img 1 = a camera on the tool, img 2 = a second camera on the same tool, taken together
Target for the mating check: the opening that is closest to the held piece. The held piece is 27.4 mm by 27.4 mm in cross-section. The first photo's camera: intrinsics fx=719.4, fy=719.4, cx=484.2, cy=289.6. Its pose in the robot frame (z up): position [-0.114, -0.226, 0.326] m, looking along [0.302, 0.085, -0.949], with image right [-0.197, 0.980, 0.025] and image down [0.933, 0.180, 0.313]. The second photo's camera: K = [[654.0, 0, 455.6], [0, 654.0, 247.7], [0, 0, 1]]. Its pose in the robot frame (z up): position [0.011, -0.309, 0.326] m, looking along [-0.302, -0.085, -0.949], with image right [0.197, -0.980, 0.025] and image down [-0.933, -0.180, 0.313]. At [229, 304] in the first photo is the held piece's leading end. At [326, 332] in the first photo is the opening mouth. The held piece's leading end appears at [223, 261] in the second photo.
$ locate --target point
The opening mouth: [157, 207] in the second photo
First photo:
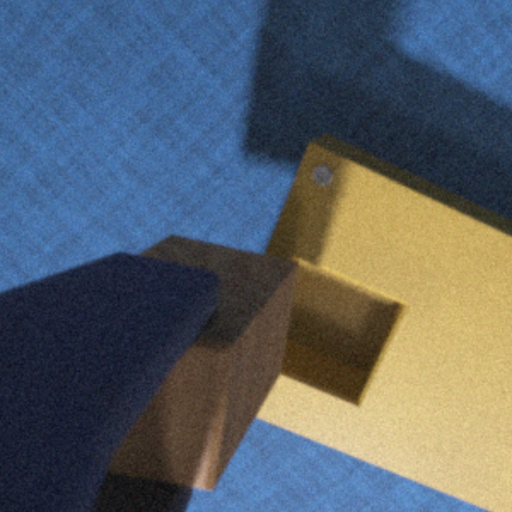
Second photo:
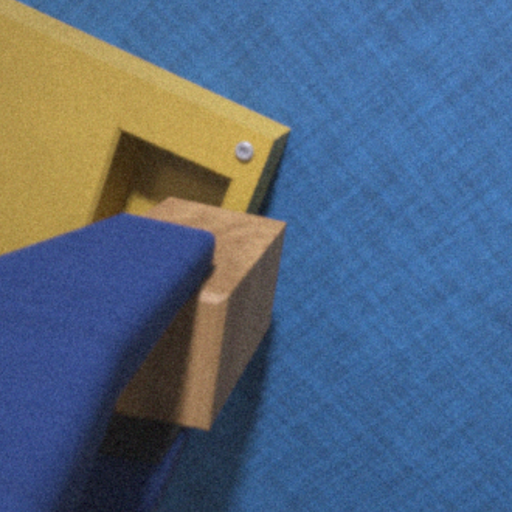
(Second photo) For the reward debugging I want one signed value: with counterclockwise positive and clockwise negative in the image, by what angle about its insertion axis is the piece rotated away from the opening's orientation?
12°

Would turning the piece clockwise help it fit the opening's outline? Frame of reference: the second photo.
Yes.

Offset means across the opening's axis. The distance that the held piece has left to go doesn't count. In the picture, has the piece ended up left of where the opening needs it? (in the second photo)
No

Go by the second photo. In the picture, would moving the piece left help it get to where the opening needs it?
Yes

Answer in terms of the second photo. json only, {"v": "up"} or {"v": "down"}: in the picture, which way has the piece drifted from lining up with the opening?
{"v": "down"}

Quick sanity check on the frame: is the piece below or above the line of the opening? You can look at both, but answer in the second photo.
Below

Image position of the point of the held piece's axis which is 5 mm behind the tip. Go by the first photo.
[222, 312]

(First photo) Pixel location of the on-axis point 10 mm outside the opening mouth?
[318, 348]

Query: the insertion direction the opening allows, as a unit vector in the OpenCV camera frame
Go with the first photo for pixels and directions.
[-0.03, -0.31, 0.95]

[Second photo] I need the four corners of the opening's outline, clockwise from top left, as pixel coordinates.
[119, 132], [229, 181], [192, 276], [86, 232]

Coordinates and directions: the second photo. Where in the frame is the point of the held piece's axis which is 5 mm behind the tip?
[216, 268]

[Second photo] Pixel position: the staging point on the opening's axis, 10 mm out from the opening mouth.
[140, 217]

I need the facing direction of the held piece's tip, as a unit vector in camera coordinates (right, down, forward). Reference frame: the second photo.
[-0.03, -0.31, 0.95]

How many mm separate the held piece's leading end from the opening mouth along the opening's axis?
10.7 mm

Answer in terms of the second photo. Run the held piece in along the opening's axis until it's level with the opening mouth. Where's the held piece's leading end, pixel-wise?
[236, 247]

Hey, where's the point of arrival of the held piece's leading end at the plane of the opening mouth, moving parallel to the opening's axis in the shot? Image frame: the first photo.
[243, 289]
